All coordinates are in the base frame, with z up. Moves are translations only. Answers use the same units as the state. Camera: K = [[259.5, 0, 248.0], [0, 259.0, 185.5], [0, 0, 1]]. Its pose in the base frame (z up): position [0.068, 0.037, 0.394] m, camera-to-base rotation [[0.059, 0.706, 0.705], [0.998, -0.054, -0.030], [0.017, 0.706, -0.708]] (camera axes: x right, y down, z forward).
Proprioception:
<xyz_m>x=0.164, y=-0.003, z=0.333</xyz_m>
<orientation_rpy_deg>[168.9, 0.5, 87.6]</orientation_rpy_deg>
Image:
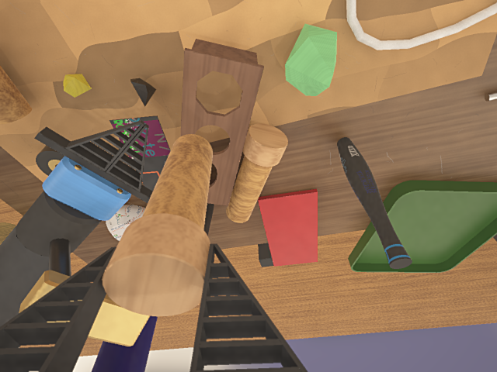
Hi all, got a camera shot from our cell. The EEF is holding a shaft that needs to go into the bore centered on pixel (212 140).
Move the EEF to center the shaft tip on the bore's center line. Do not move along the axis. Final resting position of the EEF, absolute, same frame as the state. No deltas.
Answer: x=0.175, y=0.007, z=0.333
